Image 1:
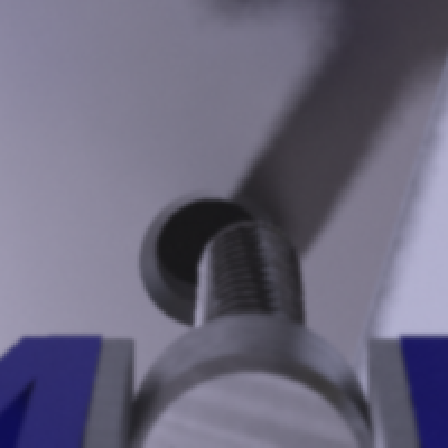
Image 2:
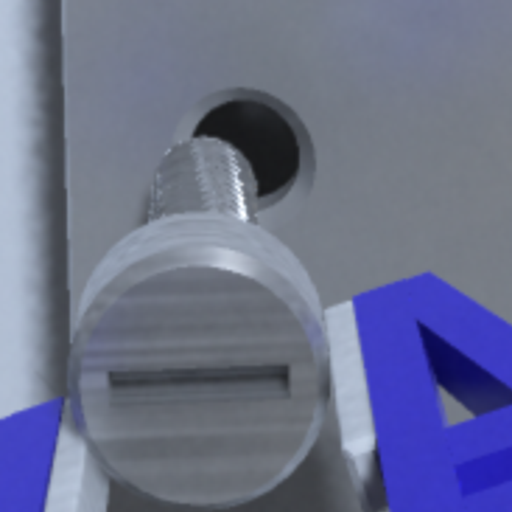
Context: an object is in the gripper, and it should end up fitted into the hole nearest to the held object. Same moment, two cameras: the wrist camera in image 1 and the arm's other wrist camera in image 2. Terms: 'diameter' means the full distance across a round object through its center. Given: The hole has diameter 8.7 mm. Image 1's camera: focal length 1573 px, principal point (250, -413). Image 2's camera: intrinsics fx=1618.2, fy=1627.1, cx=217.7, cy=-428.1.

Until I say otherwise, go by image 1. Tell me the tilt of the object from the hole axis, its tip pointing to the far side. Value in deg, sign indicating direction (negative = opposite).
3.9

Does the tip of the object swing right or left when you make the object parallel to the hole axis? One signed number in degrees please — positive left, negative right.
5.2

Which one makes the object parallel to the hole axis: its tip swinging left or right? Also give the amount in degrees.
5.2° left

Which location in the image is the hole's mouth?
(210, 258)

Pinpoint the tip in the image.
(250, 268)

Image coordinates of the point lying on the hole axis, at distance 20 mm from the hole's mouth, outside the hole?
(233, 401)

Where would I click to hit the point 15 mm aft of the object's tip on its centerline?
(250, 363)

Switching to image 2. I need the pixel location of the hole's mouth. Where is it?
(242, 161)

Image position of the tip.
(203, 186)

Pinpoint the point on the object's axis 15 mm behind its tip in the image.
(201, 272)

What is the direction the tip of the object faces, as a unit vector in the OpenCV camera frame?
[0.00, 0.00, 1.00]

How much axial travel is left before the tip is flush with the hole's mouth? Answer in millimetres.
2 mm

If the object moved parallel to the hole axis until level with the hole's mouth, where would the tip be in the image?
(207, 175)

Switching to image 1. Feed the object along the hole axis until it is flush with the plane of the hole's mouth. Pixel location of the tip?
(247, 254)
